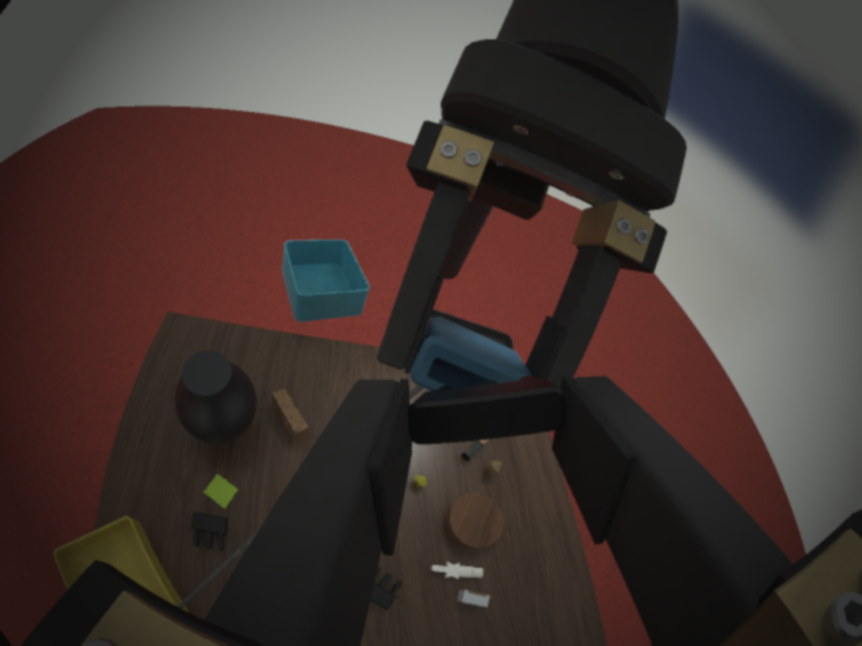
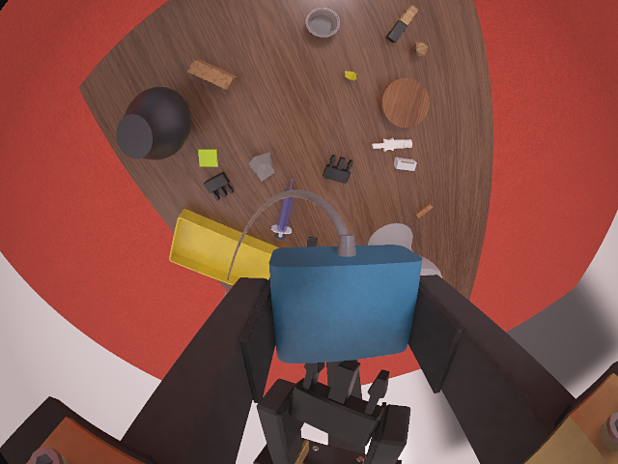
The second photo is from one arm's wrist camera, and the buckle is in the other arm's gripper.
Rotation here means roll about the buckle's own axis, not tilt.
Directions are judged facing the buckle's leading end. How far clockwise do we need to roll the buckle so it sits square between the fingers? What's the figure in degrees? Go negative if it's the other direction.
-7.2
